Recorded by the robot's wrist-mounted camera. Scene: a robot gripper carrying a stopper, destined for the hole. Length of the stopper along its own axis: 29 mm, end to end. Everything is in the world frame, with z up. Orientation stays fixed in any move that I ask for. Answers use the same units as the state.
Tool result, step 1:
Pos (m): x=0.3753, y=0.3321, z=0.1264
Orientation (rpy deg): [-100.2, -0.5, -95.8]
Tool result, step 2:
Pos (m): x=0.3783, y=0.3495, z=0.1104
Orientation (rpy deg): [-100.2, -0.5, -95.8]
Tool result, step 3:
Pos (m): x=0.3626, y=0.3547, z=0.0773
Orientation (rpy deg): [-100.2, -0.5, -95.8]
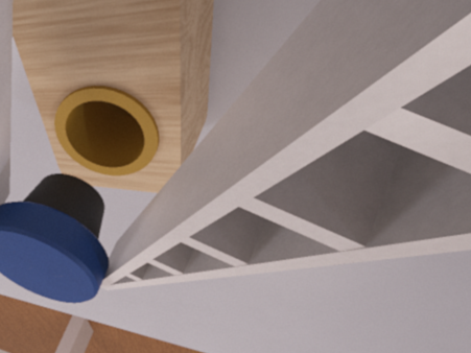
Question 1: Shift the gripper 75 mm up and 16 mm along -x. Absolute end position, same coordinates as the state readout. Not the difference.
x=0.3466, y=0.3547, z=0.1523
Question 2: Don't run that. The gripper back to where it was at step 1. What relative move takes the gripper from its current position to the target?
x=0.0127, y=-0.0226, z=0.0491
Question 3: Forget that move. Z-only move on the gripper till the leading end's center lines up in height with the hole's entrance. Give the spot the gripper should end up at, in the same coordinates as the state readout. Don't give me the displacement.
x=0.3626, y=0.3547, z=0.0482
